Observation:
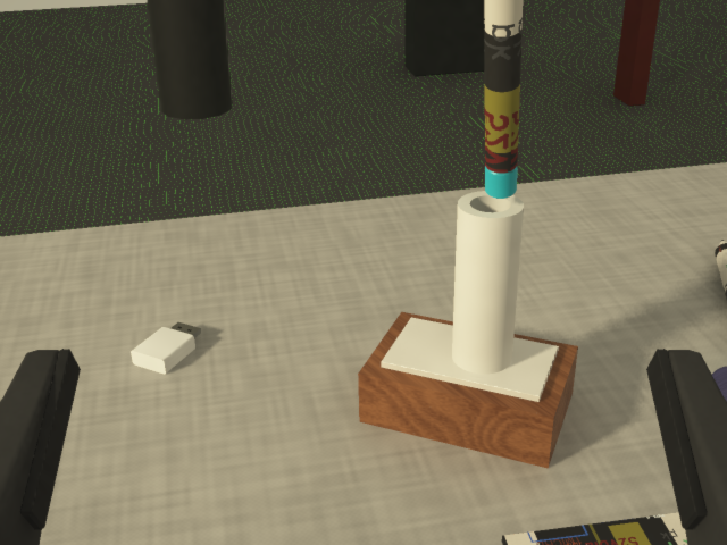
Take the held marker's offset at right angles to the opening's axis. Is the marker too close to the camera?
Yes.

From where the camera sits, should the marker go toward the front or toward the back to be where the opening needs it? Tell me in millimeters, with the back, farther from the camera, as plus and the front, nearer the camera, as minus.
+2 mm

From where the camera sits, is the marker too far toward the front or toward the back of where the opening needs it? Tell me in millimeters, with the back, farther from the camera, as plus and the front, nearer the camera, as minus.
-2 mm

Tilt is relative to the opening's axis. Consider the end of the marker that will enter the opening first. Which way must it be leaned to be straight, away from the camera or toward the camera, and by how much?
Toward the camera, 16.7°

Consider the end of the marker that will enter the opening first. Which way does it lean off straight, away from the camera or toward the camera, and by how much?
Away from the camera, 16.7°

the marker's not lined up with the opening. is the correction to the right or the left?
to the left

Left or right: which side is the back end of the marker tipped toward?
Left

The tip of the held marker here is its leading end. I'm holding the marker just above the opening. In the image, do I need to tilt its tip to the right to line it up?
No

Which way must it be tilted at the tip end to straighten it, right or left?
left
